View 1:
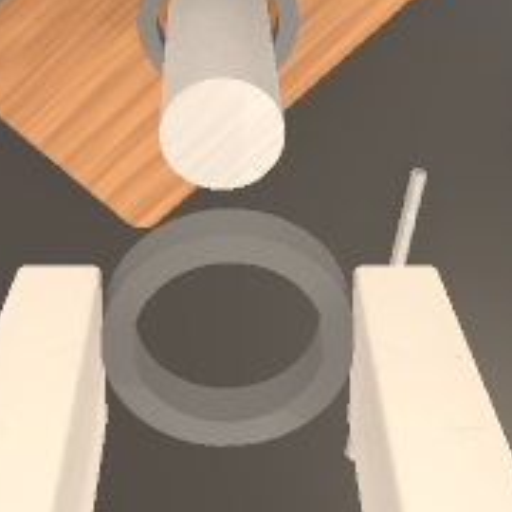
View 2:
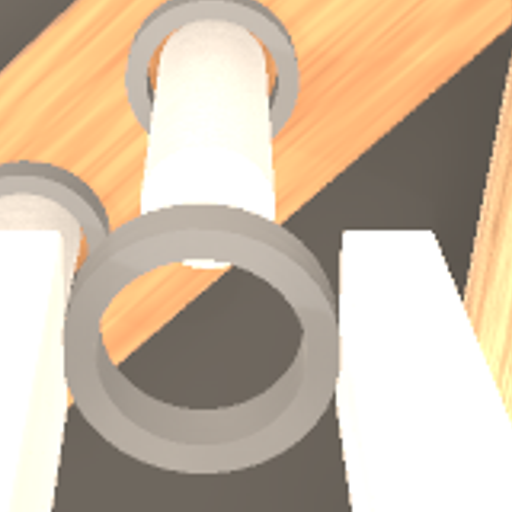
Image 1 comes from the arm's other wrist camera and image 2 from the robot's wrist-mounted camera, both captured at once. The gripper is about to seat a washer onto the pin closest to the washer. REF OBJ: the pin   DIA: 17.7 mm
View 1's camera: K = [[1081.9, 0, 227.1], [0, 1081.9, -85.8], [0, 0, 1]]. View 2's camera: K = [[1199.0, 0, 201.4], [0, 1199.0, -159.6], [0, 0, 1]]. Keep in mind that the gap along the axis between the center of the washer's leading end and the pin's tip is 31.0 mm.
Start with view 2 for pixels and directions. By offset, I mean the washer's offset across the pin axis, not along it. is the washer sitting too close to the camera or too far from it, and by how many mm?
too close to the camera, 5.2 mm
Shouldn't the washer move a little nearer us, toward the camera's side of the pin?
No
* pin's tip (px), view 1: (222, 134)
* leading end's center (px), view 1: (227, 313)
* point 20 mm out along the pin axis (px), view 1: (225, 217)
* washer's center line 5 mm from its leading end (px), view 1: (228, 343)
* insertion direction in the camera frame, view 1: [-0.02, -0.32, 0.95]
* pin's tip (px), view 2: (207, 208)
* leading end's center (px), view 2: (202, 322)
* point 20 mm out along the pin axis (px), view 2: (204, 302)
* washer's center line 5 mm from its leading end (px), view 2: (200, 353)
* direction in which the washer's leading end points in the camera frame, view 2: [0.02, -0.24, 0.97]
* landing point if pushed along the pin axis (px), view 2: (207, 172)
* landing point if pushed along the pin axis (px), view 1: (222, 167)
